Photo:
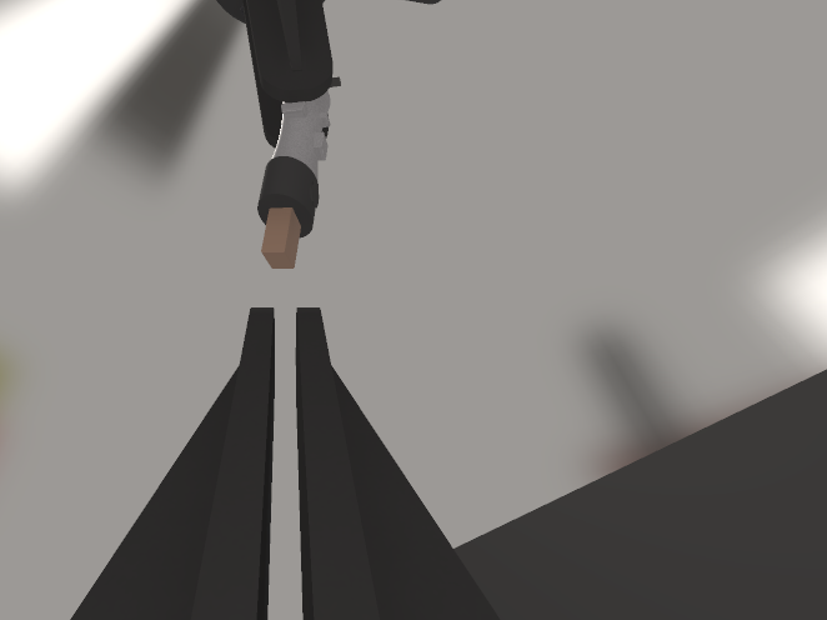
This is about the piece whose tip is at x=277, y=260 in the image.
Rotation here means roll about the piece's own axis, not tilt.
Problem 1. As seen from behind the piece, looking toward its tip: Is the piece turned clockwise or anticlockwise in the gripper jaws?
Clockwise
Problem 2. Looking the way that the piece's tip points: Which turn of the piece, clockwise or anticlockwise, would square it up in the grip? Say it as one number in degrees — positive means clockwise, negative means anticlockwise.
-15
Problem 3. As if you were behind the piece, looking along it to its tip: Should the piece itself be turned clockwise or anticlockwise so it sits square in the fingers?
Anticlockwise
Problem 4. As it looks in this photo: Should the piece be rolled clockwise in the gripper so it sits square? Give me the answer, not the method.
Yes
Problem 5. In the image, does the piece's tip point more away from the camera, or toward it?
Toward
